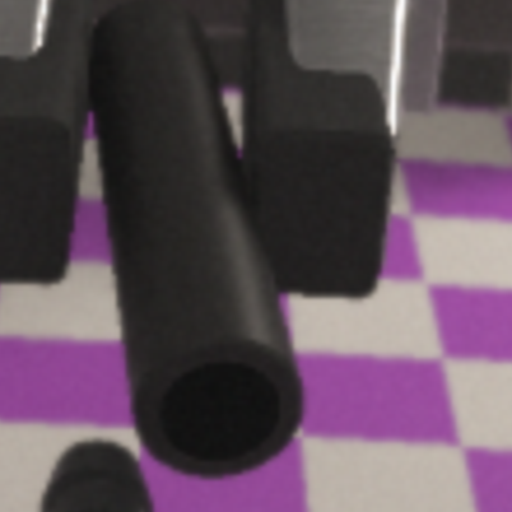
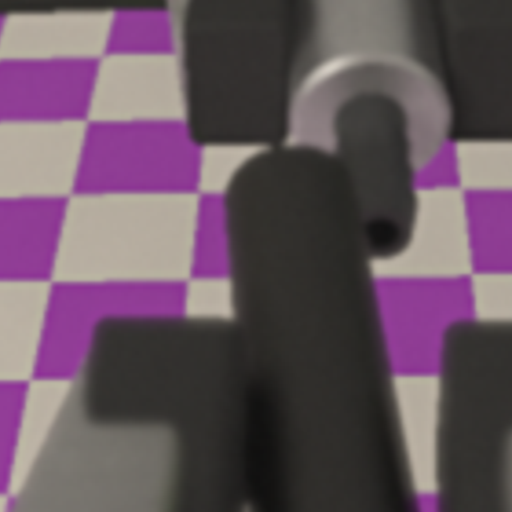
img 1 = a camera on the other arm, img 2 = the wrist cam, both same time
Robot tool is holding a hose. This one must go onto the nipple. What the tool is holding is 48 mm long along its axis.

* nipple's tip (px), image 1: [97, 474]
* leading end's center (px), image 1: [219, 412]
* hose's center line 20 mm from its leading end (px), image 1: [183, 233]
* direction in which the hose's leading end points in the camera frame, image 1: [0.08, 0.62, -0.78]
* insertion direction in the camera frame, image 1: [0.01, 0.63, -0.78]
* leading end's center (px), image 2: [290, 196]
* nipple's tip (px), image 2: [380, 234]
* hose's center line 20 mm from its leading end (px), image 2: [316, 388]
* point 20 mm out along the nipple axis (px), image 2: [397, 425]
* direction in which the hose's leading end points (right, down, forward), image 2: [-0.14, -0.64, 0.76]
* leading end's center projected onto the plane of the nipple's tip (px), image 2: [290, 192]
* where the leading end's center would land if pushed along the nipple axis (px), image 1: [220, 417]

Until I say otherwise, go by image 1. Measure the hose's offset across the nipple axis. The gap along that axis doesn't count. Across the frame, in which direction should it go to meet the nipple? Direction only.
left

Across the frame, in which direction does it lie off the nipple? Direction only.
right

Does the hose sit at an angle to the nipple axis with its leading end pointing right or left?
right

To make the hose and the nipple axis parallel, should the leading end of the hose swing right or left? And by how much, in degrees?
4.2 deg left

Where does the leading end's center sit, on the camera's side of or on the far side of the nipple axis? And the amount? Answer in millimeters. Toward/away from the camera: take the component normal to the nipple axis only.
3.7 mm to the camera's side

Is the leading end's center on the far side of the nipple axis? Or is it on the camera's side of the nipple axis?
camera's side

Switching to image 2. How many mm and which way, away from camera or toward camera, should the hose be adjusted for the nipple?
4.4 mm away from the camera.

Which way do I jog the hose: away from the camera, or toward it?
away
